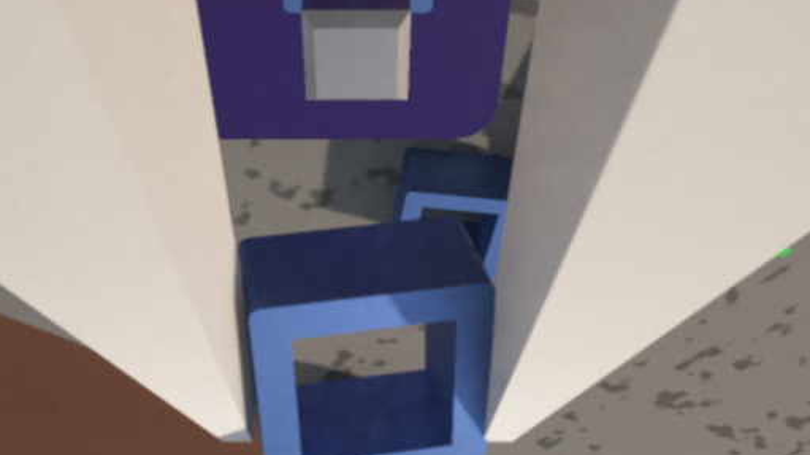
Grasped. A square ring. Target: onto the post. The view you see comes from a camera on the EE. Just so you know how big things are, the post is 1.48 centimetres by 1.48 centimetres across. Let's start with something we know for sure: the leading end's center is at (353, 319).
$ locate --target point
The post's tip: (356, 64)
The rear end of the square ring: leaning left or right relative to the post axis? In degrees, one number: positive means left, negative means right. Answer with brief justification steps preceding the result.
Leading end at (353, 319)
10 mm back along its center line: (369, 371)
If it were straight, that would be at (353, 390)
The difference has a component of 15.8 px right
At about 9.31 px/mm, that's 15.8 / 9.31 = 1.7 mm
Its rear end leans asin(1.7 / 10) = 10° that way, so its leading end points left
Final answer: -10
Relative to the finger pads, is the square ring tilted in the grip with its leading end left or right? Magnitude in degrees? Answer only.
left, 10°
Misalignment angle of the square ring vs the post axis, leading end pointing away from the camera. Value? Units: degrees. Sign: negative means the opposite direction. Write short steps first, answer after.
If it were straight, the square ring would be seen about 50° from end-on
It's seen about 35° from end-on
Its rear end leans 50 - 35 = 15° toward the camera, so its leading end points away from the camera
Final answer: 15
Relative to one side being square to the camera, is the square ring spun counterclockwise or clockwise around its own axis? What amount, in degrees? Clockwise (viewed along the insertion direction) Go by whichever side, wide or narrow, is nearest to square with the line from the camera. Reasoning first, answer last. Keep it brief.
Across its leading end, its midline runs from (247, 332) to (458, 307)
Square to the camera, that would run from (251, 350) to (456, 289)
So it's rolled about 12° clockwise
Final answer: clockwise, 12°
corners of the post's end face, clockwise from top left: (313, 28), (398, 28), (396, 97), (316, 97)
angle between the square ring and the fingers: 63°
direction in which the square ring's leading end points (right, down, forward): [-0.17, -0.61, 0.77]
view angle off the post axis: 37°
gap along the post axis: 46.4 mm
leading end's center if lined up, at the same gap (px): (353, 319)
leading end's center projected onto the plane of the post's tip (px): (356, 65)
